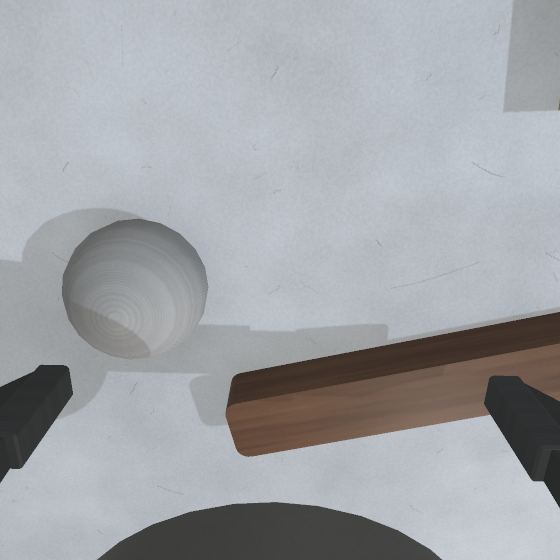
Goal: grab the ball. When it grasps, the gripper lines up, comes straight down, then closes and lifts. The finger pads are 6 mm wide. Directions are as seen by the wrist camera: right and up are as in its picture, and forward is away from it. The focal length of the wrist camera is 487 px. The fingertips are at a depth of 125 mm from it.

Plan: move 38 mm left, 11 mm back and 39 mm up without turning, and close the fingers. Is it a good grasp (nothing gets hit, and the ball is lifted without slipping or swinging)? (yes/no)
no
